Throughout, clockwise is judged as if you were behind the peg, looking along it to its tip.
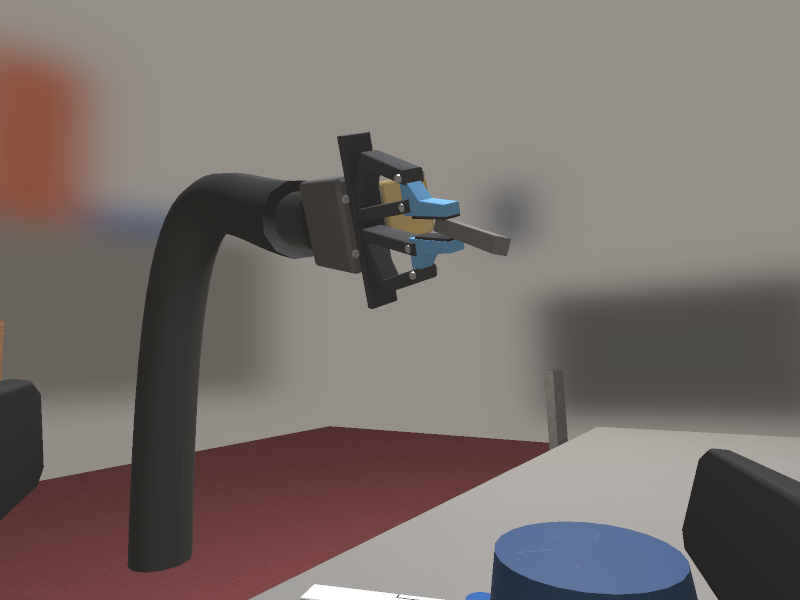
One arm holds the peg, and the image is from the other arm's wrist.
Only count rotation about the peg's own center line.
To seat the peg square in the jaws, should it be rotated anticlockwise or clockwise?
clockwise

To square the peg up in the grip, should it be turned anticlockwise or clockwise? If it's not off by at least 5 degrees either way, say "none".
clockwise
